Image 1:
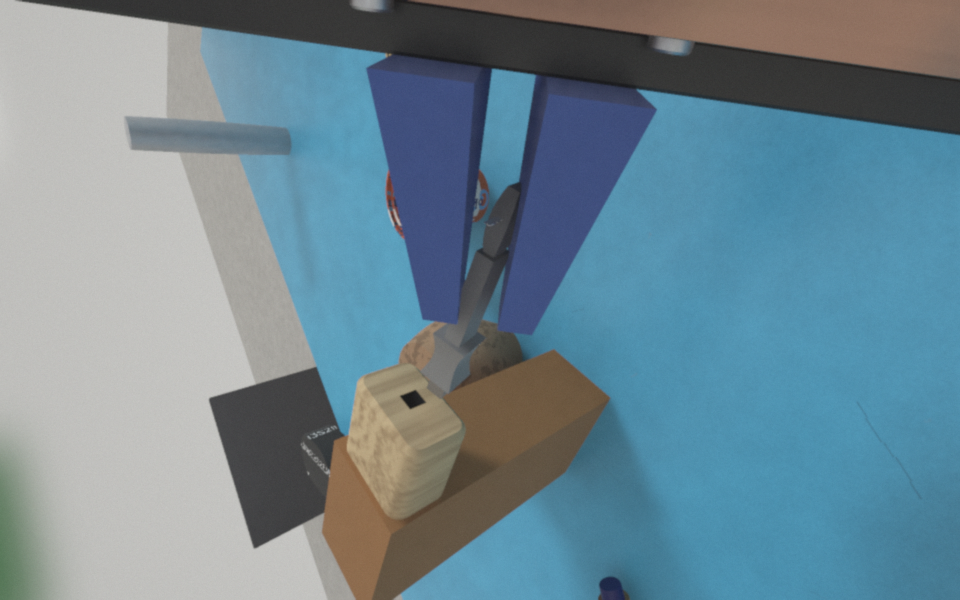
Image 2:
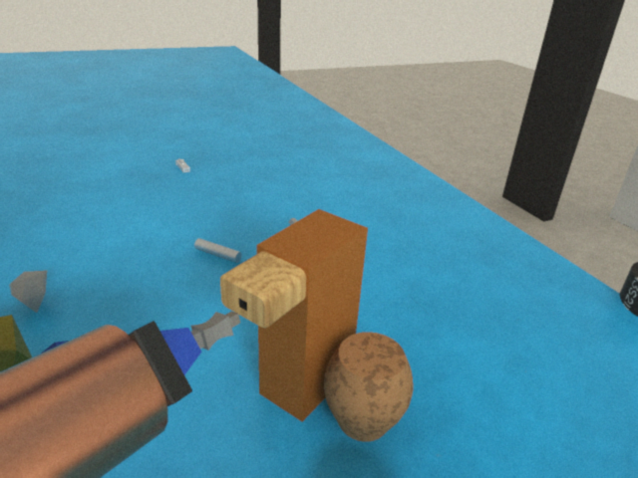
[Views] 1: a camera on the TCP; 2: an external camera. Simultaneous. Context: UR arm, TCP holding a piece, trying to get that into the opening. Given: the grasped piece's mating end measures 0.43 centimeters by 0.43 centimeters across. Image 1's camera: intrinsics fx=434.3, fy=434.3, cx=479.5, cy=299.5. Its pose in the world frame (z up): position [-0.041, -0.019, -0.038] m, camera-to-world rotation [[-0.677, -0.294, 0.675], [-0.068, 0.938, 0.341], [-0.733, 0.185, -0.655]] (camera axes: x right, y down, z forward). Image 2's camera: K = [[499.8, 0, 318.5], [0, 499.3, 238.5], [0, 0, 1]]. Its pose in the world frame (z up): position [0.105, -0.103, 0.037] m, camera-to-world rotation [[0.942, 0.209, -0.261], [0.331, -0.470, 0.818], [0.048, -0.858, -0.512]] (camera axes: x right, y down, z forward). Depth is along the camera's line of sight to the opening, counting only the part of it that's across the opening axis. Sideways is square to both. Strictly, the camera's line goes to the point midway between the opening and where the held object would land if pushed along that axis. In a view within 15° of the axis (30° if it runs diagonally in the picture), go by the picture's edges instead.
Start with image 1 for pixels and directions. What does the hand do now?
Swing the piece's rear end 3 degrees to the left and 4 degrees further from the camera, pivoting on its leading end. Twist it 17 degrees clockwise, as seen from its rear end. Shift the piece 5.2 mm to the left and 2.9 mm nearer to the camera. Then slide it straight in.

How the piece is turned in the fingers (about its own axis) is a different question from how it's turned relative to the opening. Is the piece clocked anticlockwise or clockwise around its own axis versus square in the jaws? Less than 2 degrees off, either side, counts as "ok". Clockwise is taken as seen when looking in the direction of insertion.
Clockwise
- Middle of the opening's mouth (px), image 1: (413, 399)
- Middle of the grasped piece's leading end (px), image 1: (438, 389)
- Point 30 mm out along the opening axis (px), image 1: (441, 293)
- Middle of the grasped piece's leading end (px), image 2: (236, 316)
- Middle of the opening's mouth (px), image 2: (243, 304)
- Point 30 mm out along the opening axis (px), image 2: (183, 345)
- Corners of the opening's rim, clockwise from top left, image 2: (238, 297), (247, 302), (247, 311), (239, 306)
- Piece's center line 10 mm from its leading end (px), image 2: (216, 328)
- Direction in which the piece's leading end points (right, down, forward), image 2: [0.66, -0.34, 0.67]
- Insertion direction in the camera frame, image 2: [0.59, -0.39, 0.71]
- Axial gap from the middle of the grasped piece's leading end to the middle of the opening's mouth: 2.4 mm
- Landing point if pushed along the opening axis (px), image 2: (240, 313)
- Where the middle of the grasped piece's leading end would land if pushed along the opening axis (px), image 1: (436, 396)
